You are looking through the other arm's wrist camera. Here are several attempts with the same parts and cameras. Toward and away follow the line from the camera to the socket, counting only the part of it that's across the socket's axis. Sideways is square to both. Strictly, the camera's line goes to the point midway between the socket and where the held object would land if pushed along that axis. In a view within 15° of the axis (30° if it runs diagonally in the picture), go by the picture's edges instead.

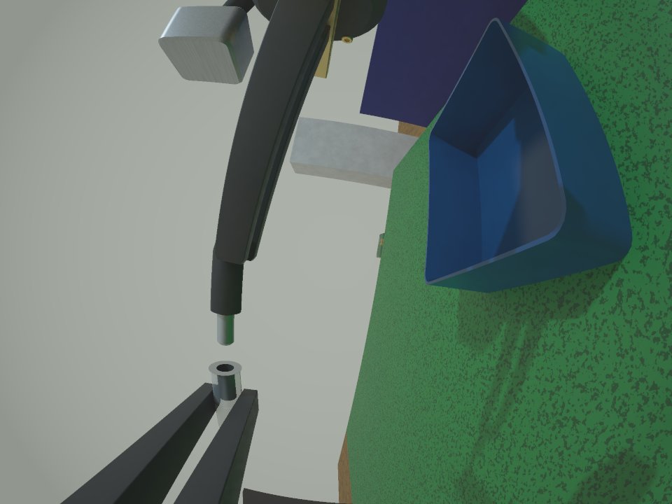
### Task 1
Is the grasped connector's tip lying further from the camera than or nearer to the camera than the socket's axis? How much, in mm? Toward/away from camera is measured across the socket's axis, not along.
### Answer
1.8 mm further
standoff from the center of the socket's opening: 7.9 mm

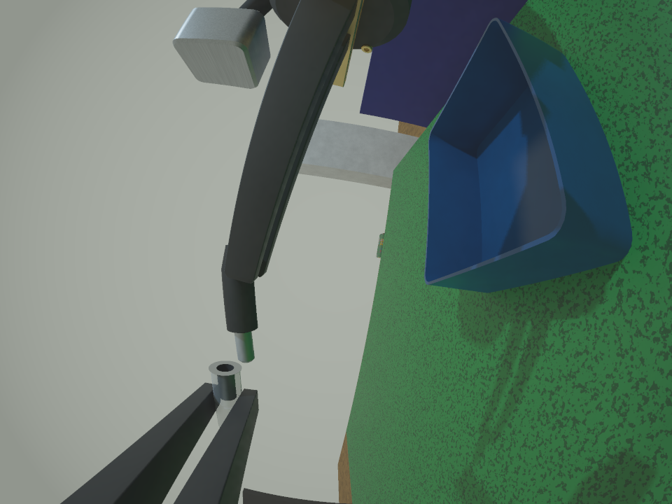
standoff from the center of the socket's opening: 2.9 mm

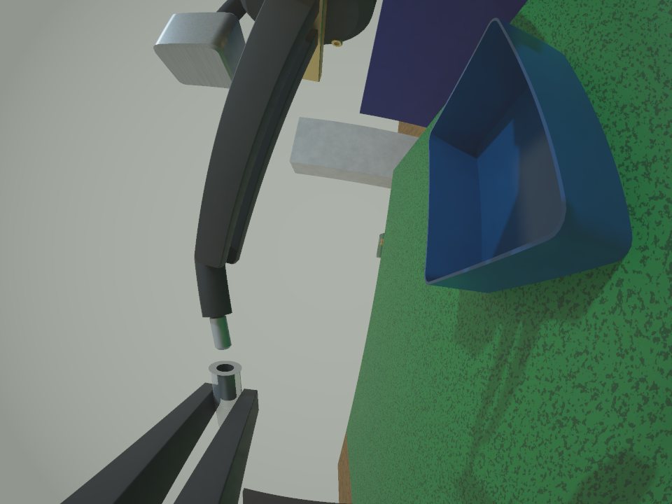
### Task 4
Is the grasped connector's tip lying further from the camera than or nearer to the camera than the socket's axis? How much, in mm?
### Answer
1.2 mm further
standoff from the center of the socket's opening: 6.4 mm

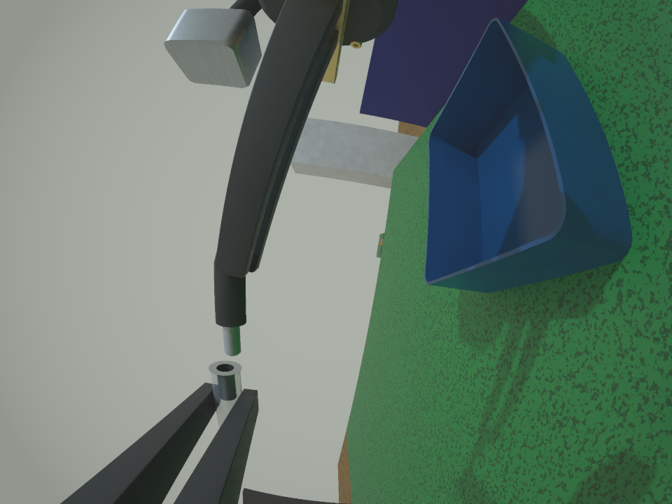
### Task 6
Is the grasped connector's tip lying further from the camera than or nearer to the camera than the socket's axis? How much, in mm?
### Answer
1.7 mm further
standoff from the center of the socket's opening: 4.3 mm

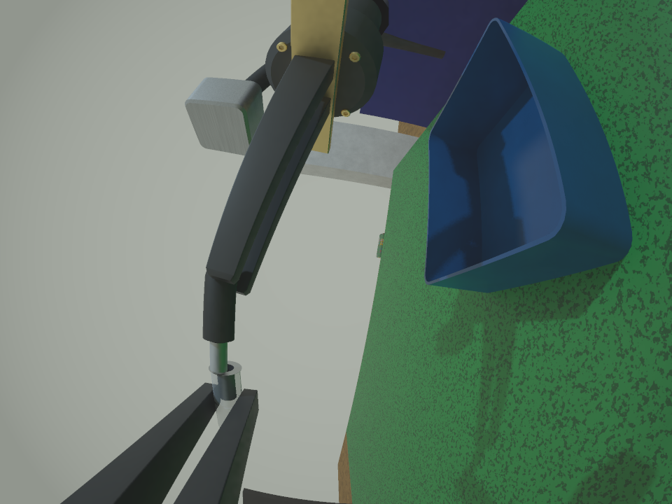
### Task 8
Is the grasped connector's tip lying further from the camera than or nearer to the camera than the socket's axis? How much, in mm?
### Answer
3.5 mm nearer
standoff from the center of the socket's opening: 0.4 mm

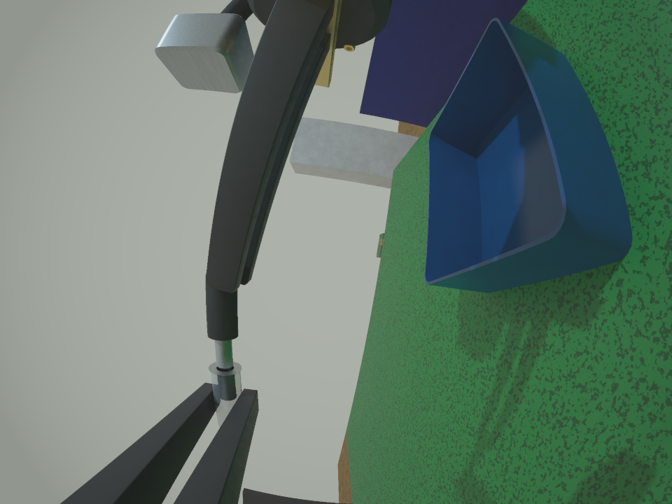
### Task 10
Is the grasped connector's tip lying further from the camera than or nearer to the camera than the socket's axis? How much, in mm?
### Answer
0.0 mm
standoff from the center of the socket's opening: 0.4 mm

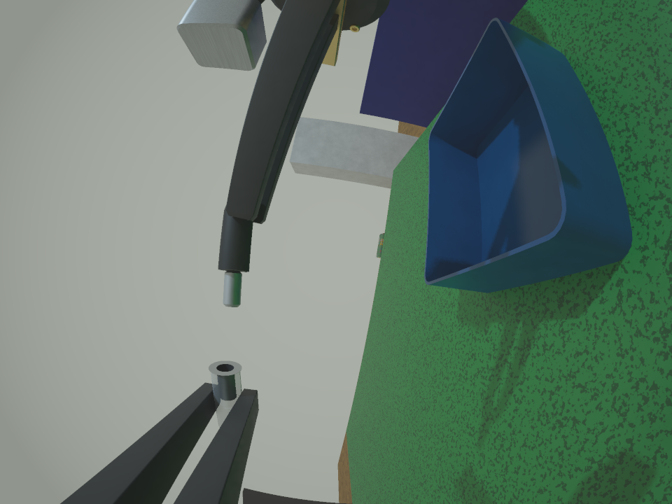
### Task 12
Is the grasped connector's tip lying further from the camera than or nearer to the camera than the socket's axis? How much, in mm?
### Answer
0.4 mm further
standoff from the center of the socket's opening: 20.4 mm
